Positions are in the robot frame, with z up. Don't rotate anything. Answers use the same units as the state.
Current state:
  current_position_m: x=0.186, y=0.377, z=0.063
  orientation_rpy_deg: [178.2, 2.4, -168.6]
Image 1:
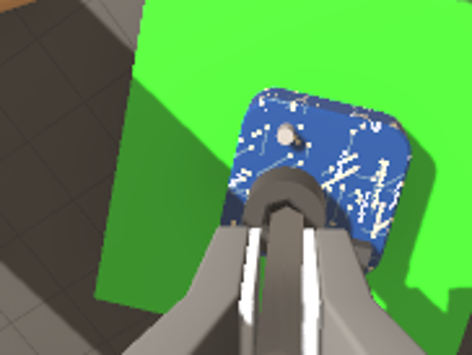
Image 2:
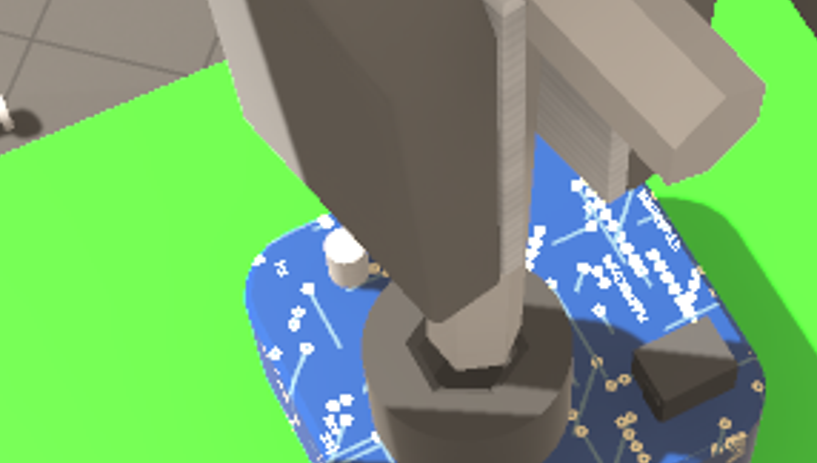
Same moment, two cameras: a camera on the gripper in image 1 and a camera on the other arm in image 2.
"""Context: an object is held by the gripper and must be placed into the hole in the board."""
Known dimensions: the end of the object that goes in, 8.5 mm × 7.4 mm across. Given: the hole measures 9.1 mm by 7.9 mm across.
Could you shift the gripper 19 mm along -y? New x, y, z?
x=0.186, y=0.358, z=0.063
